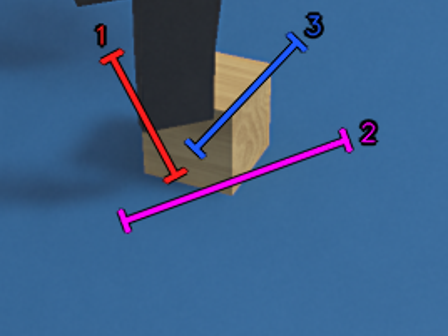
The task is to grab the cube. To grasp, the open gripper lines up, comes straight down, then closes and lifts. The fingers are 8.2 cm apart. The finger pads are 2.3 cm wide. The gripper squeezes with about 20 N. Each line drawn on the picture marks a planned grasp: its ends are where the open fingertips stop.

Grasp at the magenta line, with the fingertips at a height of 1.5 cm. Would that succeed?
No.
